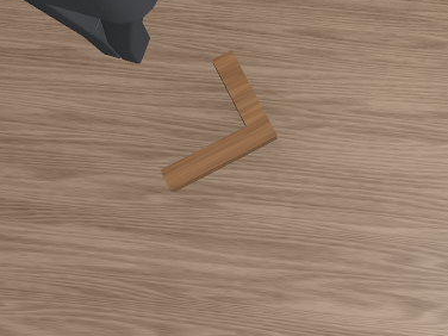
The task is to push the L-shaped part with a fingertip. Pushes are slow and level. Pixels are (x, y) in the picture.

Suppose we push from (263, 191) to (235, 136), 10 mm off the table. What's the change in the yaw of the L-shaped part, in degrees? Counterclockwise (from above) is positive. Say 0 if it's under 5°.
0

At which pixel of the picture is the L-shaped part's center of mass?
(228, 127)

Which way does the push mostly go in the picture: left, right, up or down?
up
